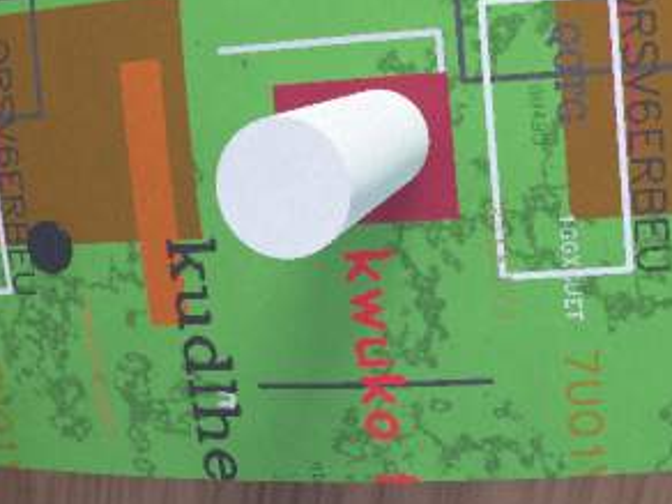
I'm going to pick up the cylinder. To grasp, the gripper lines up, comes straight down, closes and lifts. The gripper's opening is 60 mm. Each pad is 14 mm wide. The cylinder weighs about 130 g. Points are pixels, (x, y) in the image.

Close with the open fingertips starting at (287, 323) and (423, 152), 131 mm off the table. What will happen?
The fingers miss it, and close on air.
